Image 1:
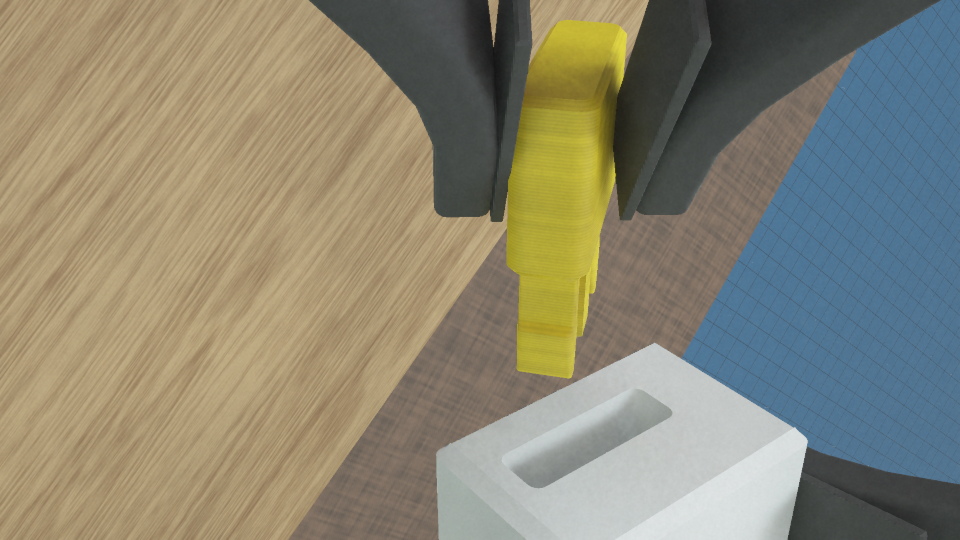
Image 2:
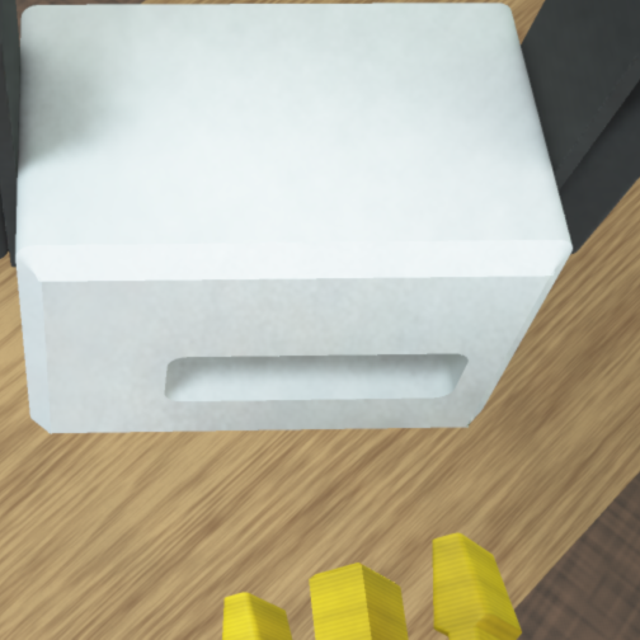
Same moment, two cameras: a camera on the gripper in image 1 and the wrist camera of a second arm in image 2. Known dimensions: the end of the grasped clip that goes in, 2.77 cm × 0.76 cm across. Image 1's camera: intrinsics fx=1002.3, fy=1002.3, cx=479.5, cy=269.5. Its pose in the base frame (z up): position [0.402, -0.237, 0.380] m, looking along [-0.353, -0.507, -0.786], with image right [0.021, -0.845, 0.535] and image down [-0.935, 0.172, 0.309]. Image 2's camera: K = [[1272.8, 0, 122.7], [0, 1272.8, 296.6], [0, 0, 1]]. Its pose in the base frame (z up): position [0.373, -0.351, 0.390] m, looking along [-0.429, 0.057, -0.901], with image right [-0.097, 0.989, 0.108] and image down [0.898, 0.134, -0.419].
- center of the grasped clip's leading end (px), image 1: (558, 324)
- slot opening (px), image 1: (589, 435)
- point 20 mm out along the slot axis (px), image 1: (596, 326)
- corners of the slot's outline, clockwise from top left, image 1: (496, 458), (636, 385), (677, 413), (536, 492)
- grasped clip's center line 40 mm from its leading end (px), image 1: (573, 61)
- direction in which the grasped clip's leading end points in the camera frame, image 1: [-0.01, 0.86, 0.51]
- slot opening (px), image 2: (313, 378)
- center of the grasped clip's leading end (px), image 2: (354, 577)
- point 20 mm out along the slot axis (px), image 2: (337, 573)
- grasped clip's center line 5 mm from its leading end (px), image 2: (361, 629)
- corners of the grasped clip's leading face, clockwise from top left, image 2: (222, 598), (458, 531), (495, 556), (264, 617)
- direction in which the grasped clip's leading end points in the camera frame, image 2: [-0.03, -0.84, 0.54]
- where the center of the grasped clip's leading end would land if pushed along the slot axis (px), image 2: (332, 402)
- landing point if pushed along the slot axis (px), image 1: (554, 424)
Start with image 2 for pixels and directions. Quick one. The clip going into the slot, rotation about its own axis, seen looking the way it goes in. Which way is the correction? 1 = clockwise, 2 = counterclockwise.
1
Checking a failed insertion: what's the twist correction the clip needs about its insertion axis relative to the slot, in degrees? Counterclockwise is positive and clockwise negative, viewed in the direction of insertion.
-39.0°
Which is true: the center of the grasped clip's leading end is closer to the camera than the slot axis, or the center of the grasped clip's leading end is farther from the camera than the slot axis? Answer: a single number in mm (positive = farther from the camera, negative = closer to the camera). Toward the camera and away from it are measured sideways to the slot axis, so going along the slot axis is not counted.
5.6
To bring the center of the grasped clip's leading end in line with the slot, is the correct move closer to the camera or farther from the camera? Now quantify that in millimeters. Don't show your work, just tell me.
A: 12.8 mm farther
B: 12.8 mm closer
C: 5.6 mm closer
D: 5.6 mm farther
C
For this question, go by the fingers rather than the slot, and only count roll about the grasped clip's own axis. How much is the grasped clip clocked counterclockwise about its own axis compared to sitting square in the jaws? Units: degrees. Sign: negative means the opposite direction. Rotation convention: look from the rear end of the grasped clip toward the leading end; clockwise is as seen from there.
-16.7
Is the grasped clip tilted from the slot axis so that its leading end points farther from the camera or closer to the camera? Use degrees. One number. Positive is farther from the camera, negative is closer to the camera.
0.8
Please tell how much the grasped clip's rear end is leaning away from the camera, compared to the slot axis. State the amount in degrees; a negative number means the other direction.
-0.8
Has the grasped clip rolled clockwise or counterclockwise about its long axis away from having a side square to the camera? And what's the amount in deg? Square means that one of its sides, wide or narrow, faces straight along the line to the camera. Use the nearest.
counterclockwise, 26.6°
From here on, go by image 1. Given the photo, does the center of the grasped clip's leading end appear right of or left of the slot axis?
left
